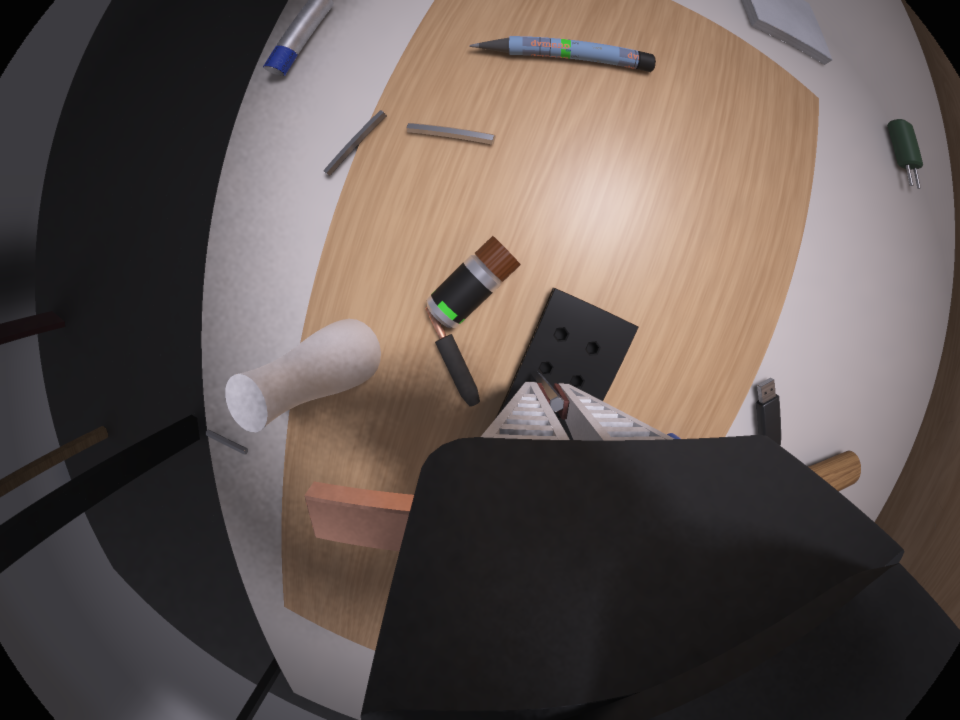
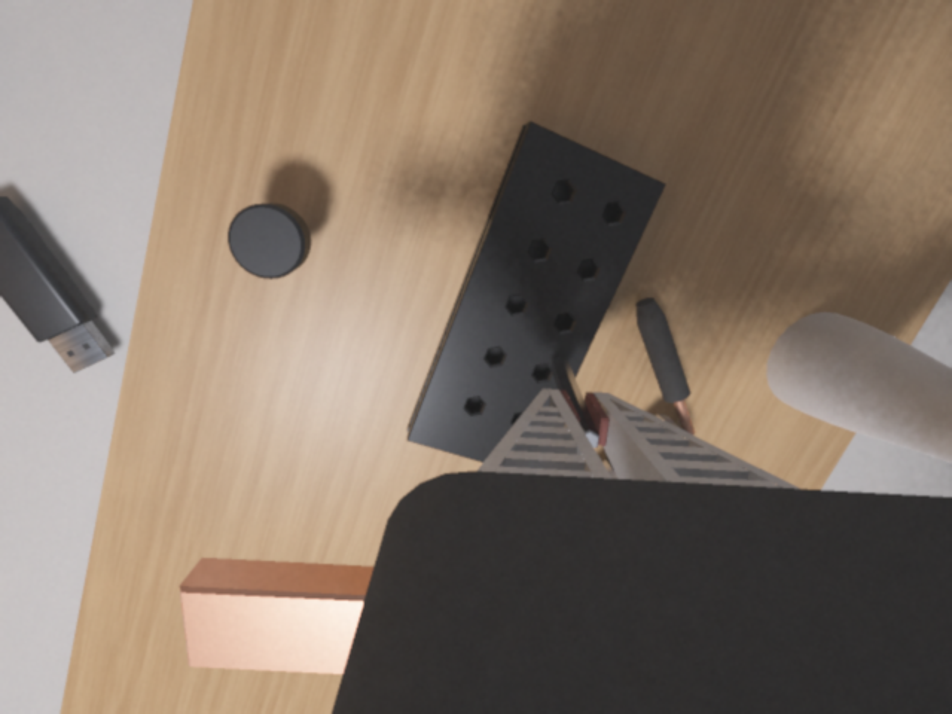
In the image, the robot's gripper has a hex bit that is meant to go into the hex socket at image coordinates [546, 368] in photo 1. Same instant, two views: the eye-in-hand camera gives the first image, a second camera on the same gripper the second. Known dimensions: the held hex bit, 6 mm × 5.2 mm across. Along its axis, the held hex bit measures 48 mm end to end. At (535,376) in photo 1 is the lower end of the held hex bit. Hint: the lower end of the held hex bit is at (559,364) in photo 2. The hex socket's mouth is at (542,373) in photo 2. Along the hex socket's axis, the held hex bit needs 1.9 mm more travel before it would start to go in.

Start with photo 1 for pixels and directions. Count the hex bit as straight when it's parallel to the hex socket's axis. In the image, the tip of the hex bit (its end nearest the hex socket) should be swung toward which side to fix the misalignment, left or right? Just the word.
right

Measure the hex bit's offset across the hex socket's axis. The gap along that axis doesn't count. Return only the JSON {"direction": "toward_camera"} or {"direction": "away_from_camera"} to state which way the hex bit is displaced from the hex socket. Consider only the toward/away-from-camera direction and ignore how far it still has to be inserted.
{"direction": "away_from_camera"}

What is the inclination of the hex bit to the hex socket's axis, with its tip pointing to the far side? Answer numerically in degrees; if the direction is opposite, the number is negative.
2.7

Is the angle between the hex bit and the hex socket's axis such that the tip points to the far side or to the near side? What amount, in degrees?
far side, 2.7°

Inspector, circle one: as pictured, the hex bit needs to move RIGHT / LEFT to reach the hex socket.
Right

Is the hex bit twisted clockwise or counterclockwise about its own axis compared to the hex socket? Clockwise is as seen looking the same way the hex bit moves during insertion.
counterclockwise

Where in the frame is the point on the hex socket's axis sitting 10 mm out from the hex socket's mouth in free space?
(547,374)

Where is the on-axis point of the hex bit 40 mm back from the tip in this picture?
(552,398)

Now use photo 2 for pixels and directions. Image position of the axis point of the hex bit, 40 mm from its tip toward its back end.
(582,426)

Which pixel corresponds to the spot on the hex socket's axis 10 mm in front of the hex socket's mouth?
(550,384)

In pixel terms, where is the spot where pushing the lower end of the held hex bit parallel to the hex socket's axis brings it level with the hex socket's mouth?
(557,362)

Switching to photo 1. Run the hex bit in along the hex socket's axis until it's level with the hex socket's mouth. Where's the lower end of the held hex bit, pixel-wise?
(535,375)
